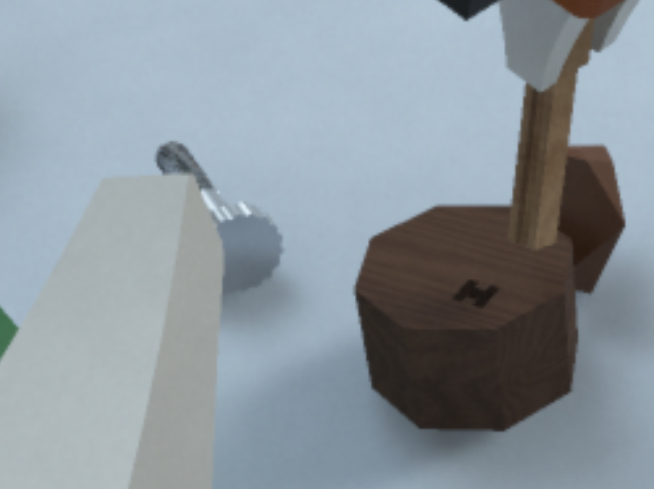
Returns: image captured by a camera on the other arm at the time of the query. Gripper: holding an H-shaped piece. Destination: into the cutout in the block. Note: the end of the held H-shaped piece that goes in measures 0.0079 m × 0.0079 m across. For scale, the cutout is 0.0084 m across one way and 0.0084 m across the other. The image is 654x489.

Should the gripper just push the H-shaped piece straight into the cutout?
Not yet. Swing the H-shaped piece's top 11° left and 15° toward the camera, pivoting on its lower end. Roll it 10° counterclockwise, as seen from its top. Move the H-shaped piece 13.9 mm left and 4.5 mm toward the camera. Then push it straight in.
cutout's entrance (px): (475, 293)
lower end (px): (531, 242)
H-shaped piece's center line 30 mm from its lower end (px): (546, 114)
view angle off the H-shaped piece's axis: 71°
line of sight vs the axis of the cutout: 53°
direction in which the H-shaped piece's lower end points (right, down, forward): [-0.12, 0.91, 0.40]
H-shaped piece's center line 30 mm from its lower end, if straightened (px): (522, 129)
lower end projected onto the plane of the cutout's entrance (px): (534, 276)
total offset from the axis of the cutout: 14.6 mm
